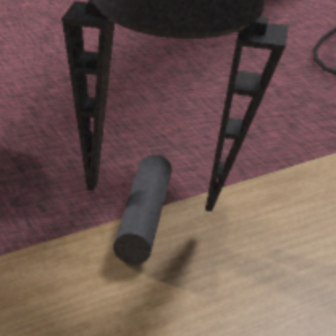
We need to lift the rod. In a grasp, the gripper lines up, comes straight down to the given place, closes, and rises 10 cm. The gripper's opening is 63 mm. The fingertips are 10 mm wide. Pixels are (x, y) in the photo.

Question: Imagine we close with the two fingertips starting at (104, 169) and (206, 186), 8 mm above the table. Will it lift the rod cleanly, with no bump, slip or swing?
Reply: Yes
